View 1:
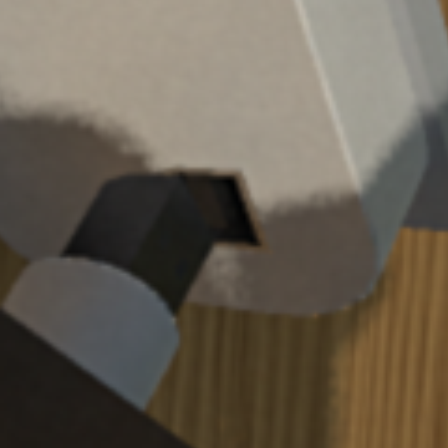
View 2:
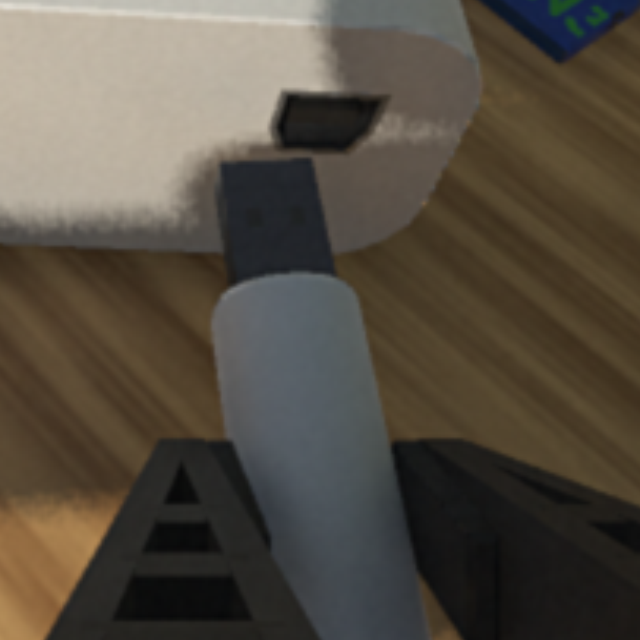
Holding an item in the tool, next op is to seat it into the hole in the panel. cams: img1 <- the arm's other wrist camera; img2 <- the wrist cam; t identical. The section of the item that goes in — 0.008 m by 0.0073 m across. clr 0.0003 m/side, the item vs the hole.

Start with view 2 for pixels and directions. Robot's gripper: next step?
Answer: Tilt the item's tail end 4° nearer to the camera, pivoting on its tip. Turn it 5° clockwise, as seen from its tail end. Shift the item 6.4 mm to the right and 2.5 mm further from the camera. Then push it straight in.

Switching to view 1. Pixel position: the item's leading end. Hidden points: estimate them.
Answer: (158, 203)

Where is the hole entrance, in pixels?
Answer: (202, 207)

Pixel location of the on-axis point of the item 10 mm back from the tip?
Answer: (110, 286)

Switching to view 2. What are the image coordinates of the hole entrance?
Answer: (324, 123)

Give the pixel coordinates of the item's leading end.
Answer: (259, 180)

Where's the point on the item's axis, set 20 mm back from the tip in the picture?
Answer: (298, 402)

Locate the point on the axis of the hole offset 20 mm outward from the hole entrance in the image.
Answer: (359, 320)

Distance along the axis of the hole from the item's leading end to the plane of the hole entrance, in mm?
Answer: 7.0 mm

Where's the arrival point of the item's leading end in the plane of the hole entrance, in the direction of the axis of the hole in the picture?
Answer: (251, 116)

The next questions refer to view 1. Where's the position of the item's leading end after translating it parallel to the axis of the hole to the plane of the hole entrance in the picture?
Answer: (186, 152)
